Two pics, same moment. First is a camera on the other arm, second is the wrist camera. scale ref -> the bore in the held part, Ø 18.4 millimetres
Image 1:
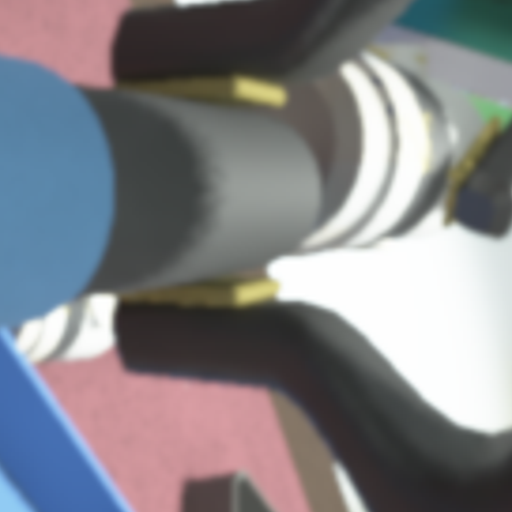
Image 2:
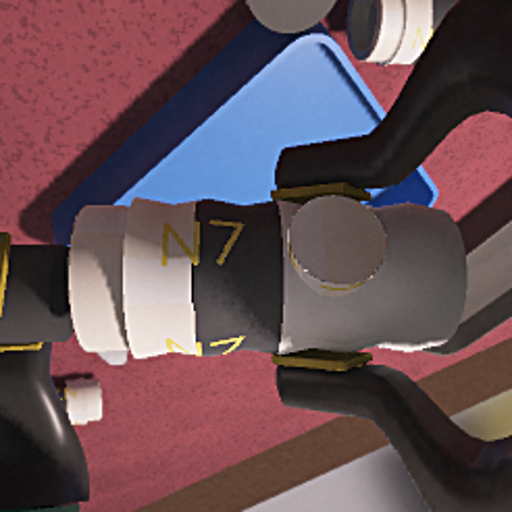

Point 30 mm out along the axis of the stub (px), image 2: (232, 291)
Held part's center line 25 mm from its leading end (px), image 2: (234, 277)
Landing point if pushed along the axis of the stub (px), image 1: (241, 141)
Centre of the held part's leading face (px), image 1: (261, 143)
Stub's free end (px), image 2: (65, 293)
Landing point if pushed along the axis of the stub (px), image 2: (56, 278)
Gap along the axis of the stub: 0.0053 m
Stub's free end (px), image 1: (246, 191)
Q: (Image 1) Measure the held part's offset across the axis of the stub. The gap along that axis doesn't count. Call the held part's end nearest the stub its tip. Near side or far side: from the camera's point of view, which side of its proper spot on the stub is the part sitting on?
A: Far side
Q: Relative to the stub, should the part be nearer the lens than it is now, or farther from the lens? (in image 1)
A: Nearer
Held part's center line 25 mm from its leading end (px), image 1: (338, 151)
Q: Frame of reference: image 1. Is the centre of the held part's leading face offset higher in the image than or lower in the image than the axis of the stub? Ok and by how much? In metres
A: 0.0056 m higher
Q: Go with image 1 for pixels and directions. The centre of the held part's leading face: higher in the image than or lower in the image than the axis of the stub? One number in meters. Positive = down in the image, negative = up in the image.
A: -0.0056
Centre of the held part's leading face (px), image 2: (89, 278)
